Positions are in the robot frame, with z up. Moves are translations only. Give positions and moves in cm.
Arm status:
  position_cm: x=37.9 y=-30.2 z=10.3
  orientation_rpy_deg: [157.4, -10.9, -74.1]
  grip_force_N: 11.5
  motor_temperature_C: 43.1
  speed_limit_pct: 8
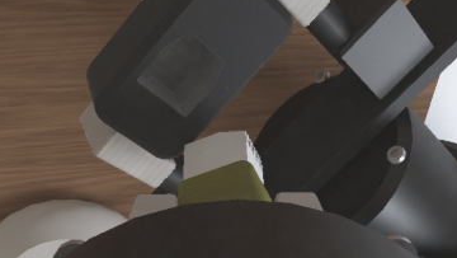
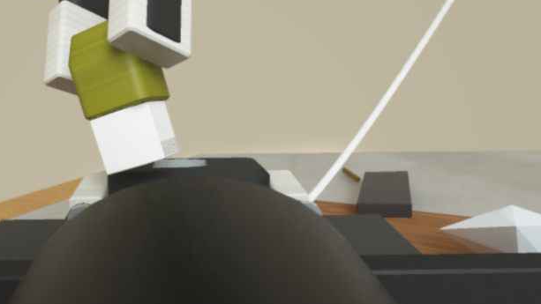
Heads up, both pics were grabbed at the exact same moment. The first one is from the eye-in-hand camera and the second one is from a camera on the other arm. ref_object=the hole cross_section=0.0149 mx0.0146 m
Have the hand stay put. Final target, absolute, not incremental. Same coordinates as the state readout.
x=37.9 y=-30.2 z=10.3
